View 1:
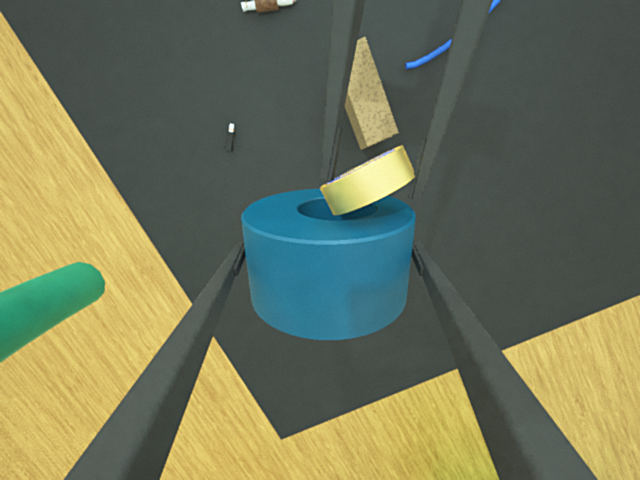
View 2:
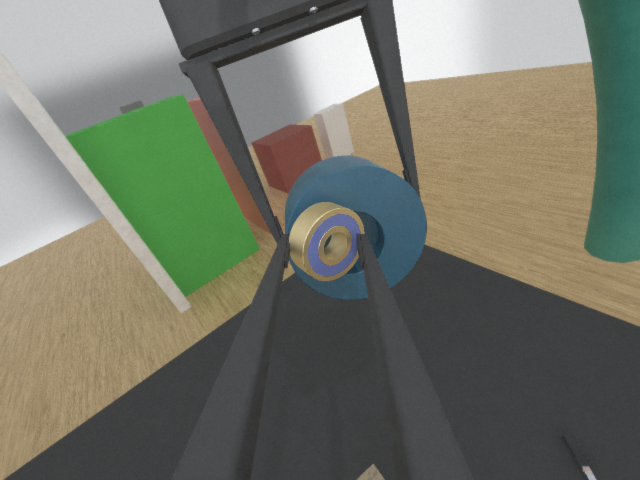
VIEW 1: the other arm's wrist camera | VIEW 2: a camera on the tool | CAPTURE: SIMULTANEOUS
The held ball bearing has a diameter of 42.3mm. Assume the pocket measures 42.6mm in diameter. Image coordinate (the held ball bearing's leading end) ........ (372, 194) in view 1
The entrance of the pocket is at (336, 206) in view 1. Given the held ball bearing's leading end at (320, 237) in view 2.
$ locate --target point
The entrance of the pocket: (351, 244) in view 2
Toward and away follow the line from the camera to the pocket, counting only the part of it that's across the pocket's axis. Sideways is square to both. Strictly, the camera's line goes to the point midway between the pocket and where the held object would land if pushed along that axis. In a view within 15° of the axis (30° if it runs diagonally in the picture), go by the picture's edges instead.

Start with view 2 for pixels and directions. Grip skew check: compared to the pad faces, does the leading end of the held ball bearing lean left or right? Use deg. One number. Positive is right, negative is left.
-36
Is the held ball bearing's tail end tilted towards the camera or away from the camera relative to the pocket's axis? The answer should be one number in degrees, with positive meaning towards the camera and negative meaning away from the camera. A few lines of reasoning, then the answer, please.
Leading end at (320, 237)
10 mm back along its center line: (331, 243)
If it were straight, that would be at (322, 244)
The difference has a component of 3.2 px away from the camera
At about 1.66 px/mm, that's 3.2 / 1.66 = 1.9 mm
Its tail end leans asin(1.9 / 10) = 11° that way, so its leading end points towards the camera
Answer: -11
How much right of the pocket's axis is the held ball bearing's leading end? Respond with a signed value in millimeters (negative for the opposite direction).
-15.4
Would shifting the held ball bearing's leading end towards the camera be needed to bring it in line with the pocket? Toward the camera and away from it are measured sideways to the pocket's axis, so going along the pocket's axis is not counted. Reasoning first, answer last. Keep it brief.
View 2: leading end at (320, 237), pocket at (351, 244)
View 1: leading end at (372, 194), pocket at (336, 206)
Let g be the gap along the axis, d the offset away from view 2's camera, and s the offset to the right in view 2
s ≈ -15.4 mm
In view 2 it looks -11.9 mm out along the axis: 0.45 g + 0.89 d + 0.08 s = -11.9
In view 1 it looks 5.9 mm out along the axis: 0.96 g + 0.29 d - 0.03 s = 5.9
Solving: g = 11.0 mm, d = -17.5 mm
Answer: No
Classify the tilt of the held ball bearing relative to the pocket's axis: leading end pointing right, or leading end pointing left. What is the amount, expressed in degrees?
Left, 26°
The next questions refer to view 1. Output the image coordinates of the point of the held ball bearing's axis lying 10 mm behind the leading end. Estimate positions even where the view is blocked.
(363, 175)
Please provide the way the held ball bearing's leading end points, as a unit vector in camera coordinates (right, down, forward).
[0.46, 0.87, 0.18]
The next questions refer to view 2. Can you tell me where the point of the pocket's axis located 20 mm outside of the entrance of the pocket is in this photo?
(359, 258)
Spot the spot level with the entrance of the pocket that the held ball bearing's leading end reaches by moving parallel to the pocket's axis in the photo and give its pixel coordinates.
(318, 230)
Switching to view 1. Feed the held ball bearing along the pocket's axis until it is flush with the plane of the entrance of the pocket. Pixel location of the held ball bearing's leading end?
(371, 216)
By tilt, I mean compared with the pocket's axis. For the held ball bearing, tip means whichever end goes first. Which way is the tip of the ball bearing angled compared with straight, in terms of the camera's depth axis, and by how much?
Toward the camera, 8°
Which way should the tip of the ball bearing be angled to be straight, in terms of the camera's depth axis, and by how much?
Away from the camera, 8°
